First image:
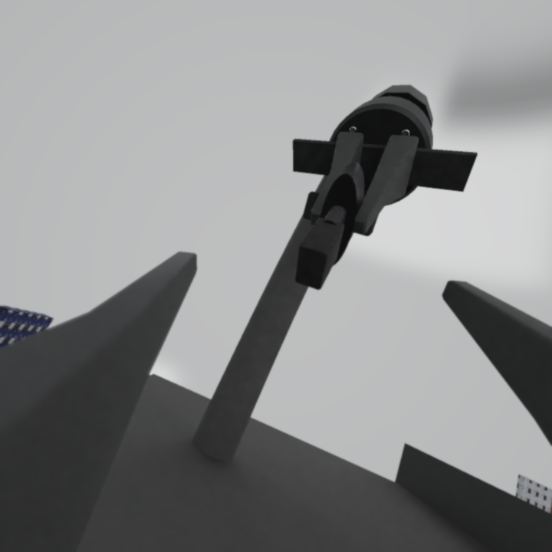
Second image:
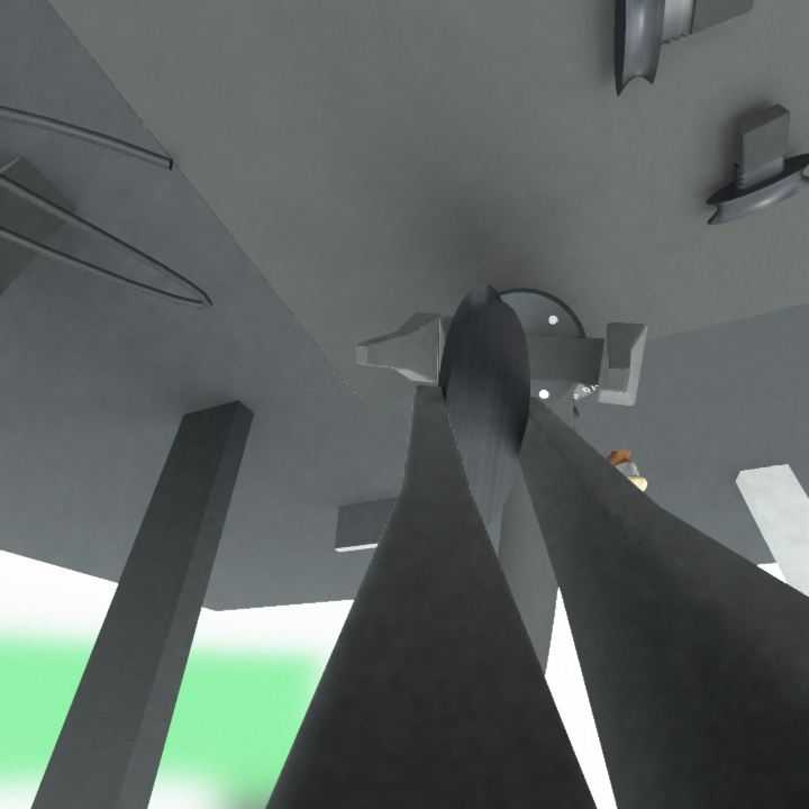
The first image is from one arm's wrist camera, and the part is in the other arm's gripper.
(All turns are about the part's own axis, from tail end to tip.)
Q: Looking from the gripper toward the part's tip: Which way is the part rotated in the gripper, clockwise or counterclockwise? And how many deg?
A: counterclockwise, 6 degrees
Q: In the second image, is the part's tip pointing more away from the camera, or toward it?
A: away
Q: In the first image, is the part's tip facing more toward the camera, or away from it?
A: toward
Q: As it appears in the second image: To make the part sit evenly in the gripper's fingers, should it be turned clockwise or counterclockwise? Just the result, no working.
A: clockwise
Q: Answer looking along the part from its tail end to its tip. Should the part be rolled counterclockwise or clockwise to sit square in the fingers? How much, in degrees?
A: clockwise, 6 degrees
